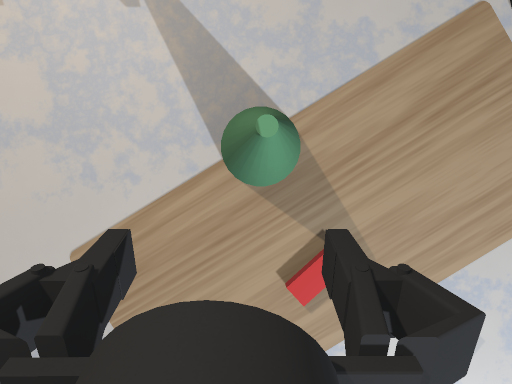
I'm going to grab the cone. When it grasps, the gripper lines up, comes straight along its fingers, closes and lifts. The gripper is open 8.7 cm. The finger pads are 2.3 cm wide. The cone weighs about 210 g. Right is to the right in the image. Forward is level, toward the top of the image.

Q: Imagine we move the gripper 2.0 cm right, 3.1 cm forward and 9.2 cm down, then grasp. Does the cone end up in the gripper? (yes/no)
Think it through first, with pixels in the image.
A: Open fingertips: [204, 181] and [324, 182]
Their height above the table: 7.9 cm
Way in: clear.
Between the pads: nothing. They close 0.5 cm to the side of it.
Answer: no

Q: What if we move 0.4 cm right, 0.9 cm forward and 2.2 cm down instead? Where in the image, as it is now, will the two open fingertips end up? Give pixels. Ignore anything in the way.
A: [155, 224] and [321, 224]

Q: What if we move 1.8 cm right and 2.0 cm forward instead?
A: [173, 208] and [363, 208]

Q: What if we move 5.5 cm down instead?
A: [164, 232] and [304, 232]

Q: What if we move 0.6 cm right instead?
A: [147, 251] and [336, 251]
